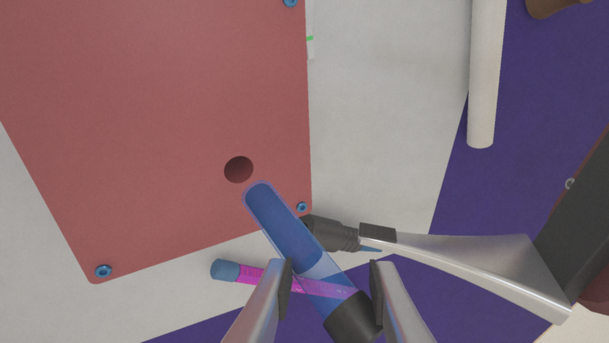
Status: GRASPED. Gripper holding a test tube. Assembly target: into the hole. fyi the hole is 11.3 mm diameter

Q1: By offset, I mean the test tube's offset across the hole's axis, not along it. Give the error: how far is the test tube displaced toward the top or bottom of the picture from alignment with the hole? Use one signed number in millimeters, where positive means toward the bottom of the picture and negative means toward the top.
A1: -2.0 mm
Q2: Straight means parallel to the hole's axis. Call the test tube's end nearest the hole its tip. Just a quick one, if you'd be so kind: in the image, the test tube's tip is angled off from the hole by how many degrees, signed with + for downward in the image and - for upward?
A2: -17°
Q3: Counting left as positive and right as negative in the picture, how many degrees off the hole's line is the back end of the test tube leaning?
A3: -10°
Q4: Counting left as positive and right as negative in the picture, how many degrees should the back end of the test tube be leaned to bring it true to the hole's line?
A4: 10°
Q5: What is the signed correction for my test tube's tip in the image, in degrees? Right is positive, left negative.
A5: 10°
